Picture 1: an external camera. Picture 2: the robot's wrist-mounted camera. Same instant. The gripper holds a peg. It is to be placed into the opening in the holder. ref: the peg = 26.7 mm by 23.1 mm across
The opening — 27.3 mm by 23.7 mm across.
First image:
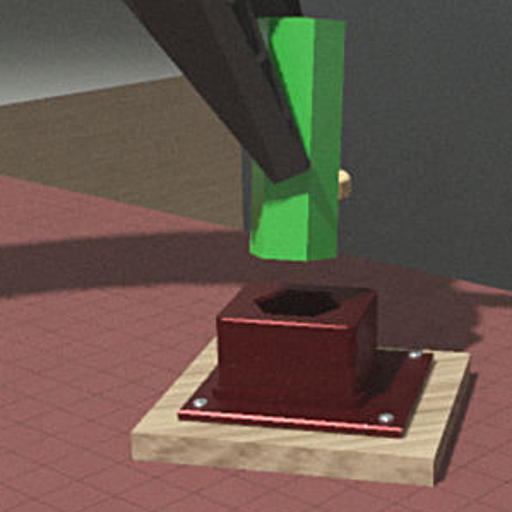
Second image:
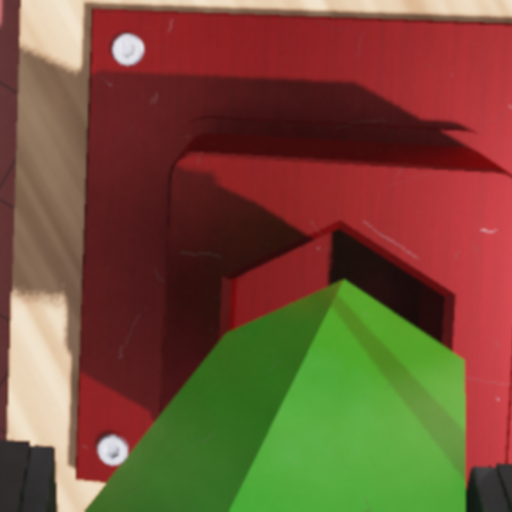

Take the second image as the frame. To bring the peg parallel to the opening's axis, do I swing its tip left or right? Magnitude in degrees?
left, 9°
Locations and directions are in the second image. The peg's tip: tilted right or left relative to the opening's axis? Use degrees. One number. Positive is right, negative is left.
9
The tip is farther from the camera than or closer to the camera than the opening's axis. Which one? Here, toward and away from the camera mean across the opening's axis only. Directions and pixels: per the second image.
farther
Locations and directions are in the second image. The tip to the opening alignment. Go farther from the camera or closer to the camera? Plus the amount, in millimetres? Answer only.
closer, 1.7 mm
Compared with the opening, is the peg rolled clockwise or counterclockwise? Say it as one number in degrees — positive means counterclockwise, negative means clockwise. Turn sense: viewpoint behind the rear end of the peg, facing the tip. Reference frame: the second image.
1
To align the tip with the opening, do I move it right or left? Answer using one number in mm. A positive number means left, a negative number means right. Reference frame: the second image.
-0.4
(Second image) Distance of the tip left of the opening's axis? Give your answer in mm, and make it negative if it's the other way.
0.4
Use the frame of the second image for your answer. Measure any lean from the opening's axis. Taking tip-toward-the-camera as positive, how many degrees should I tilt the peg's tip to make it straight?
2 degrees
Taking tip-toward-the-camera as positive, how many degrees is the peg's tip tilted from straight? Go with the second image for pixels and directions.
-2 degrees
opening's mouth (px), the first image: (298, 302)
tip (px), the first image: (292, 254)
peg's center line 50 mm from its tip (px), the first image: (298, 84)
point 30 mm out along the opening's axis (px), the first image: (297, 206)
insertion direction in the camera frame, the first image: [0.01, 0.92, 0.38]
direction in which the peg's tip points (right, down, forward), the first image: [-0.04, 0.97, 0.24]
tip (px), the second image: (339, 412)
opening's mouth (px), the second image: (333, 350)
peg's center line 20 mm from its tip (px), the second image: (312, 494)
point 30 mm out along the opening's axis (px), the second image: (349, 455)
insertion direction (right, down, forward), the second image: [0.17, -0.05, 0.98]
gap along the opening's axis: 15.1 mm
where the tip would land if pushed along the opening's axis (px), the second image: (332, 365)
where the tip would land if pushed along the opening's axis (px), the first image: (293, 302)
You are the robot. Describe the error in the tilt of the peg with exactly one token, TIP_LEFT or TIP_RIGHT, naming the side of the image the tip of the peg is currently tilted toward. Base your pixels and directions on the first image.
TIP_LEFT
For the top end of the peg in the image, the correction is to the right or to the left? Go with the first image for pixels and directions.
left
